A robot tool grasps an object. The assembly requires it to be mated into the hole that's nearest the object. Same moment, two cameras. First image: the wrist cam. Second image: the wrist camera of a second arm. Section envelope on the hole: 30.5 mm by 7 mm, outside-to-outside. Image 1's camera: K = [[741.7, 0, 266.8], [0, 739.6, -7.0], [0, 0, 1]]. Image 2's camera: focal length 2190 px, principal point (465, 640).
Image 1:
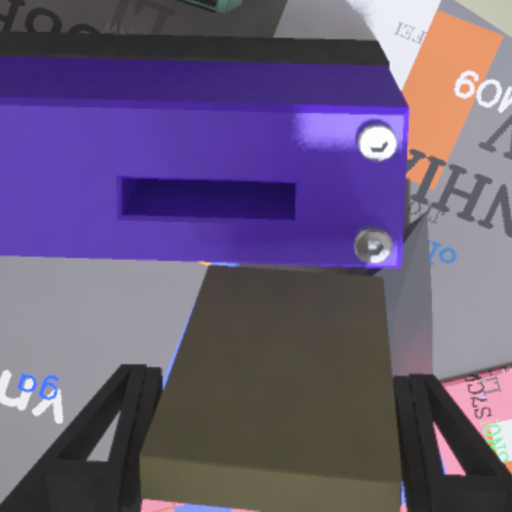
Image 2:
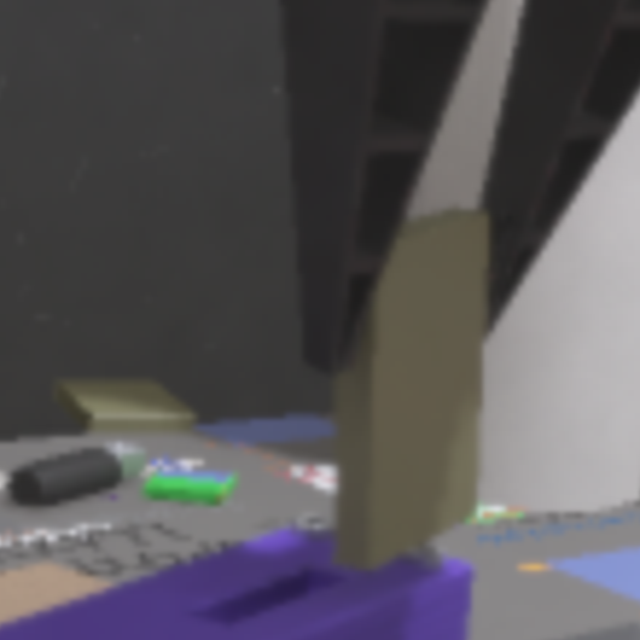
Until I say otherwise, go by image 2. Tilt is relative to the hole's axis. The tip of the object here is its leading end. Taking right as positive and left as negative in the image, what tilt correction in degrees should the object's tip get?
-3°
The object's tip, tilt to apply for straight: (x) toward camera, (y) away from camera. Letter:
x
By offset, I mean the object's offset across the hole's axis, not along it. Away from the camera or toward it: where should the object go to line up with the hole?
Toward it
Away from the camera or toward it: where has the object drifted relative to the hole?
Away from it
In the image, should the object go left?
Yes
